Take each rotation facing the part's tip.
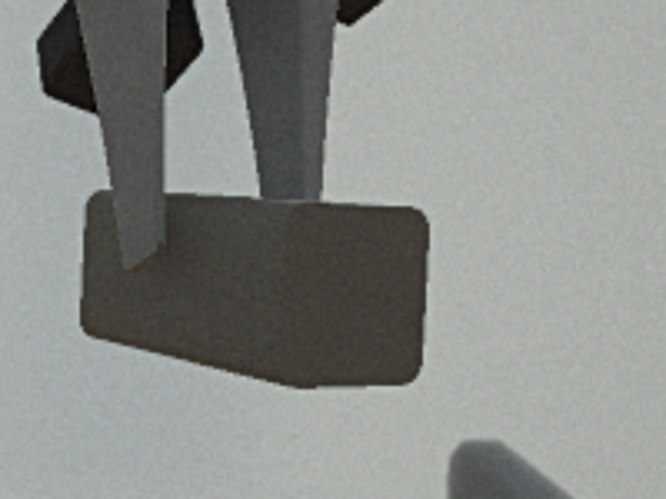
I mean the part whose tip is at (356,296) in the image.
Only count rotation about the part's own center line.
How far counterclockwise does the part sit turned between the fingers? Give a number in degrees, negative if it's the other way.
14.9
